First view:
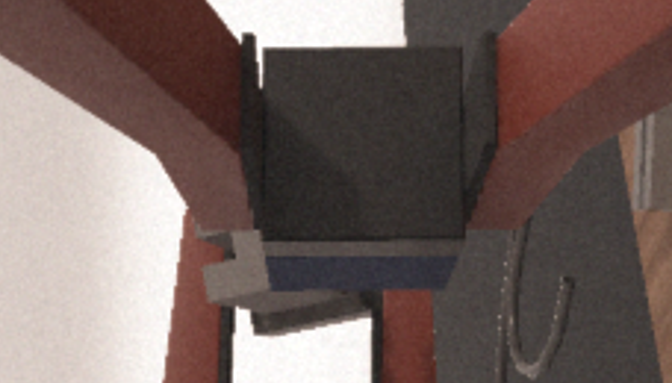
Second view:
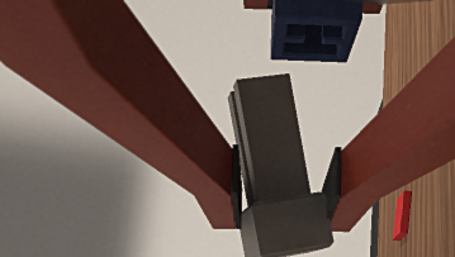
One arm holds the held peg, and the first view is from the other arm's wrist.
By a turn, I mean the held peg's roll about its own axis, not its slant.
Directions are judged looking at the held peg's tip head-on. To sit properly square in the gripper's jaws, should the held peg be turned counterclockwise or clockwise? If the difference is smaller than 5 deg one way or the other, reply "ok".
clockwise

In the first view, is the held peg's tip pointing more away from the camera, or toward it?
toward
